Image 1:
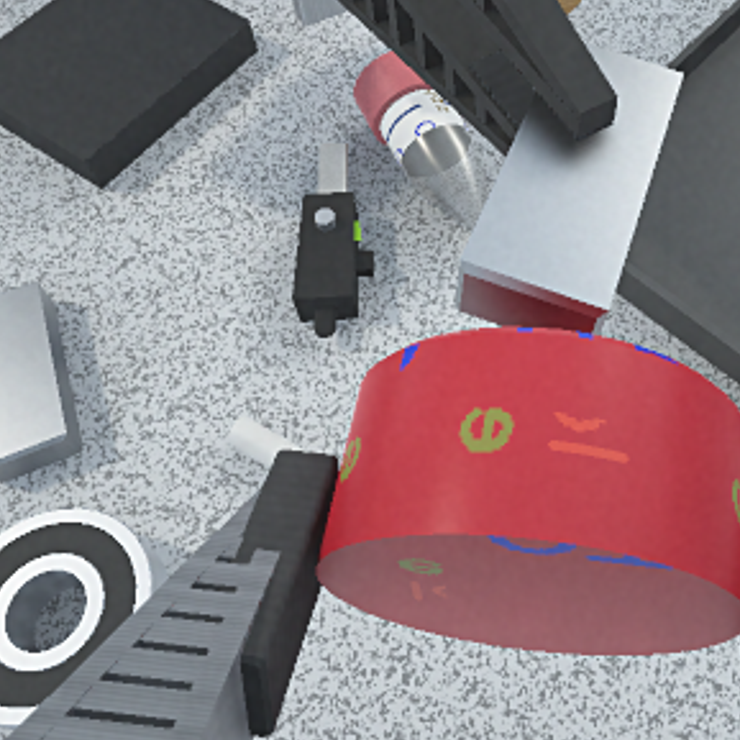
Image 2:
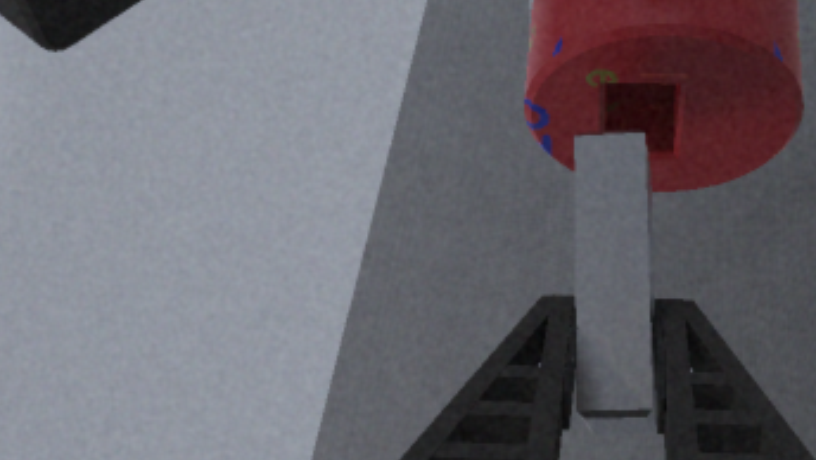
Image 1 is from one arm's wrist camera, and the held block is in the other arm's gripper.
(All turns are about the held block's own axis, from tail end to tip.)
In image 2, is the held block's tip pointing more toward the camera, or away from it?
away
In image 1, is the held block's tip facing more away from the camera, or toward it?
toward
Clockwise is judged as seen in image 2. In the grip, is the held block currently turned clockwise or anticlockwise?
anticlockwise
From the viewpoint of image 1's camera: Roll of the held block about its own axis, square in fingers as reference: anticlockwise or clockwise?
clockwise
